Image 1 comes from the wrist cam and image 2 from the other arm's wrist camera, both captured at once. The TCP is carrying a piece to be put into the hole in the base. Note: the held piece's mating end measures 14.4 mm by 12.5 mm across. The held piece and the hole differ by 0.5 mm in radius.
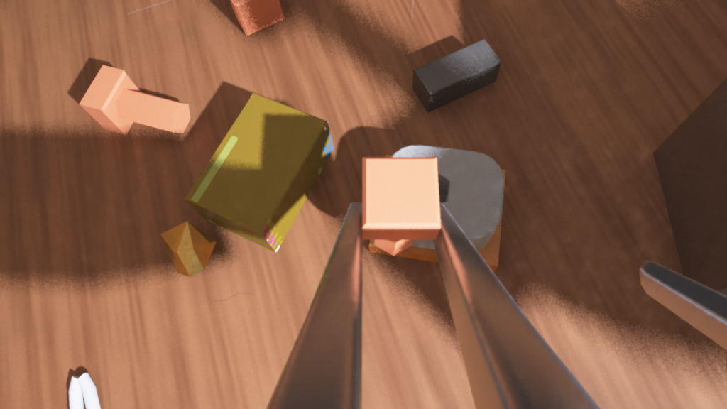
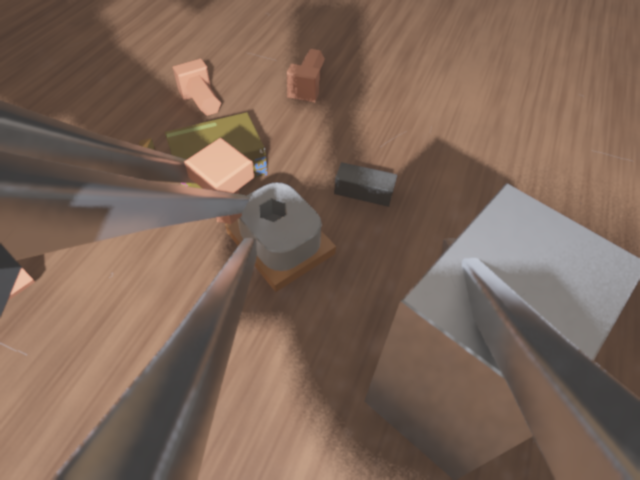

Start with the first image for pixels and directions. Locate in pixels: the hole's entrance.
x=429, y=188
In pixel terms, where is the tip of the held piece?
x=392, y=234
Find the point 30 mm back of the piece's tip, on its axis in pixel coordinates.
x=398, y=202
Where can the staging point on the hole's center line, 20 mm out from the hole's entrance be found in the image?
x=433, y=162
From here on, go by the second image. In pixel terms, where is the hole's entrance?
x=272, y=209
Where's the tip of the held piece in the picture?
x=228, y=212
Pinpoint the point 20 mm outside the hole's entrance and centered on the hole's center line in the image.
x=270, y=182
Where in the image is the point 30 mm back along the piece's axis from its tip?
x=220, y=173
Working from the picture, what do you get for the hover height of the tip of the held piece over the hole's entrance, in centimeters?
0.2 cm
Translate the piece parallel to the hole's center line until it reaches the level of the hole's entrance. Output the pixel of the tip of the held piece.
x=228, y=216
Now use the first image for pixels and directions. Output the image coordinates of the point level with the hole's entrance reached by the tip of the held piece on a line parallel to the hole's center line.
x=392, y=237
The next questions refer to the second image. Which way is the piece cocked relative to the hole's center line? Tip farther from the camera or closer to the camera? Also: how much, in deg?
Farther, 3.7°
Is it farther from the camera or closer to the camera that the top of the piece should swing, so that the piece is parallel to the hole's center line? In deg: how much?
Farther, 3.7°
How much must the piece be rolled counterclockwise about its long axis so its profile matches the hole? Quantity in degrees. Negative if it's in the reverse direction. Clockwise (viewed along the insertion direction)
-10.1
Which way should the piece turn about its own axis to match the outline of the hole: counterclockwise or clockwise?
Clockwise
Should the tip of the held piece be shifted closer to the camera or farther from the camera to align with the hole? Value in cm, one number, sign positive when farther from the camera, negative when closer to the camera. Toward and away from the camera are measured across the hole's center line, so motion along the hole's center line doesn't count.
0.0
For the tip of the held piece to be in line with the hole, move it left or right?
Right
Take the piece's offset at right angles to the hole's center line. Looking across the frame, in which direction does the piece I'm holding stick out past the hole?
To the left.
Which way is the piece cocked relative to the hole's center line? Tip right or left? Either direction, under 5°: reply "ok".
ok
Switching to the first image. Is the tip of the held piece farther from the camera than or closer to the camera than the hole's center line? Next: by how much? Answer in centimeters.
Closer, 1.9 cm
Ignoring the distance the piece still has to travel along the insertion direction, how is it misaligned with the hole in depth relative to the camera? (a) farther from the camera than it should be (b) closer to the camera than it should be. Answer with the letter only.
b
